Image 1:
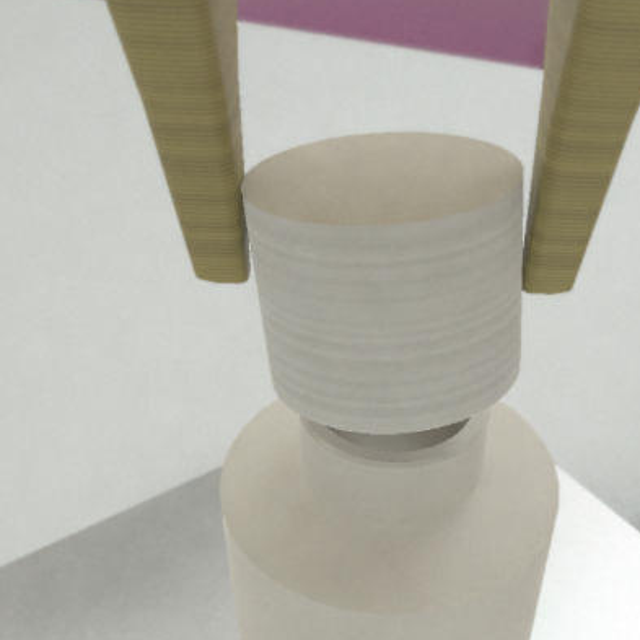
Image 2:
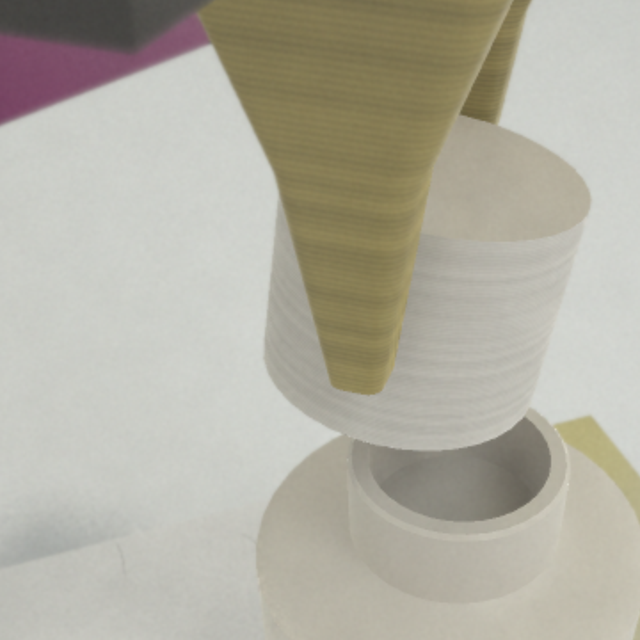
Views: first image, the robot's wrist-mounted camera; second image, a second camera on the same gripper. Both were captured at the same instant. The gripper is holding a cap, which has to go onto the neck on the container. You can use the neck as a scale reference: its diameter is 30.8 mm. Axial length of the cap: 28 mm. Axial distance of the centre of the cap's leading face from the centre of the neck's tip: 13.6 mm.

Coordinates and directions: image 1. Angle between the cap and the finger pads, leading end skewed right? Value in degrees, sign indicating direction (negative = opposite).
5.3
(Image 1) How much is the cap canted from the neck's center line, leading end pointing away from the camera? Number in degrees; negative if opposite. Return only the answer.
-7.2
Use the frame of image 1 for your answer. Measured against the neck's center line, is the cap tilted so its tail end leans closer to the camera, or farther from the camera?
farther
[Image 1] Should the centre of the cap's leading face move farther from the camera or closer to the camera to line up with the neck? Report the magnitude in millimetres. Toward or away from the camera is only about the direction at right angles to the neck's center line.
8.6 mm farther
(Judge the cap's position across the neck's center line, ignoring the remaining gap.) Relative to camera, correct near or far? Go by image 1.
Far
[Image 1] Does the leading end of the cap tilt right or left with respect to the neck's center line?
right
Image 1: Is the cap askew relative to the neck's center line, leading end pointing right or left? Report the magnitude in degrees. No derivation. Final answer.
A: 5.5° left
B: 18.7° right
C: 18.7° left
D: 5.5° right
D
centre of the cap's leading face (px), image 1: (396, 363)
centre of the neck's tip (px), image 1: (394, 397)
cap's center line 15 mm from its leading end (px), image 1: (389, 266)
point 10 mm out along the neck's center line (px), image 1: (396, 347)
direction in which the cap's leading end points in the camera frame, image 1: [0.04, 0.85, 0.53]
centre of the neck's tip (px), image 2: (459, 453)
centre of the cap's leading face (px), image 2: (401, 363)
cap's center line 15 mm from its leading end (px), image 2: (421, 263)
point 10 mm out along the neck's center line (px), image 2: (463, 398)
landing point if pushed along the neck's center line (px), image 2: (399, 440)
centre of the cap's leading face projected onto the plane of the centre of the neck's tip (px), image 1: (393, 433)
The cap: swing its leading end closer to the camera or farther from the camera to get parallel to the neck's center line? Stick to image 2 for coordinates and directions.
farther
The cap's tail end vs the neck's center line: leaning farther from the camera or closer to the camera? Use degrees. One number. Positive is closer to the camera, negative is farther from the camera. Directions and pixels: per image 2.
-3.5
